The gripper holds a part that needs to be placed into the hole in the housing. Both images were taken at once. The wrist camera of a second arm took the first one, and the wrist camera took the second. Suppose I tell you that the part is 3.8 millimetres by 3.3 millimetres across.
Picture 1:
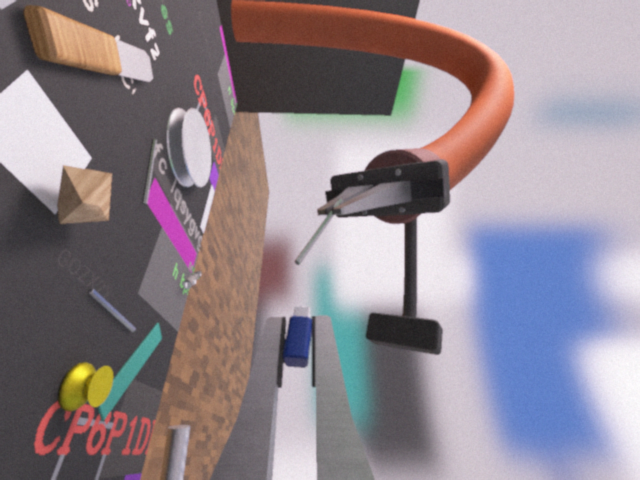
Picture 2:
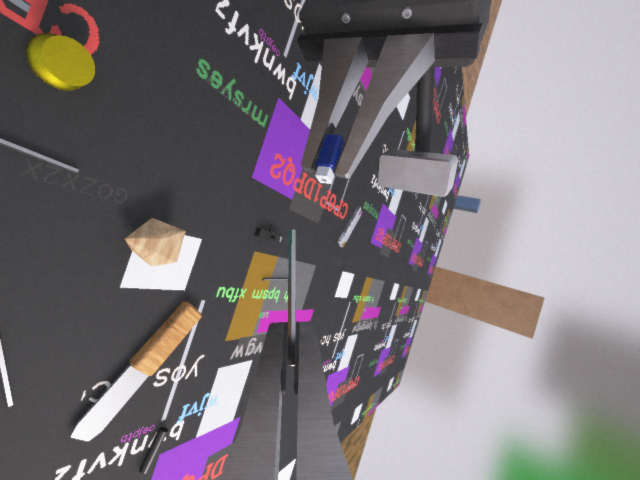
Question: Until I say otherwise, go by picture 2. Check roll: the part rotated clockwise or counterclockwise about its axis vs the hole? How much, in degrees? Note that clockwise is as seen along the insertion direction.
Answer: Unclear from this view: probably between 41° clockwise and 3° clockwise. I'd look again from closer, or from another side.
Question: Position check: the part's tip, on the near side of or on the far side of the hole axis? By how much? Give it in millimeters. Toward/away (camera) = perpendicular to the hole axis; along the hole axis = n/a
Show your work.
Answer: Picture 2: tip at (292, 230), hole at (323, 179)
Picture 1: tip at (297, 263), hole at (302, 310)
Let g be the gap along the axis, d the offset away from picture 2's camera, and s the offset to the right in picture 2
s ≈ -6.8 mm
In picture 2 it looks 27.7 mm out along the axis: 0.91 g + 0.41 d + 0.01 s = 27.7
In picture 1 it looks -6.5 mm across the axis (right is positive): -0.63 d + 0.78 s = -6.5
Solving: g = 29.7 mm, d = 1.9 mm
=> 1.9 mm to the far side
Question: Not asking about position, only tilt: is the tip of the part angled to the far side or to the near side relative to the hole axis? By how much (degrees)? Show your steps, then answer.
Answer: If it were straight, the part would be seen about 76° from end-on
It's seen about 65° from end-on
Its tail end leans 76 - 65 = 11° to the near side, so its tip points to the far side
=> 11° to the far side
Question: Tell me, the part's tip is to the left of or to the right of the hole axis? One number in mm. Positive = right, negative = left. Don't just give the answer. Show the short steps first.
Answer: Tip at (292, 230), hole at (323, 179)
Gap along the axis ≈ 29.7 mm
Pushed straight in, it lands at (310, 177)
Its miss has a component of 13.5 px left
Scale that way ≈ 1.97 px/mm
Offset = 13.5 / 1.97 = 6.9 mm
=> -6.9
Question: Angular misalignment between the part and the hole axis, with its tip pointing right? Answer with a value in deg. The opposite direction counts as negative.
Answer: -17
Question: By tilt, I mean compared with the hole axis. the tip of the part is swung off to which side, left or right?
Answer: left
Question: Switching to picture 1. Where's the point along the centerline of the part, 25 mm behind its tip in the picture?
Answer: (317, 234)
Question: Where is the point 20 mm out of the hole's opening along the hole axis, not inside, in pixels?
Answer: (307, 275)
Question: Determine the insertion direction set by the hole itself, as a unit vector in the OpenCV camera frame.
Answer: [-0.08, 0.70, -0.71]
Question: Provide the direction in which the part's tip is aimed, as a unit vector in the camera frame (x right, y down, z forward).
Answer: [-0.43, 0.63, -0.65]
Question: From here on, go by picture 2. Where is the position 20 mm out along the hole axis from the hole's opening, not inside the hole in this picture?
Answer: (311, 215)
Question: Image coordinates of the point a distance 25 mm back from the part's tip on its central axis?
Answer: (291, 280)
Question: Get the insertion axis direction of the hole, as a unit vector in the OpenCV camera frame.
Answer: [0.29, -0.93, 0.23]
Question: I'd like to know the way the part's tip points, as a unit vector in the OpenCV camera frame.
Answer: [-0.03, -0.92, 0.39]
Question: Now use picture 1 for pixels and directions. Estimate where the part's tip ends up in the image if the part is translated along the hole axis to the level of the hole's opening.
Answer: (288, 311)
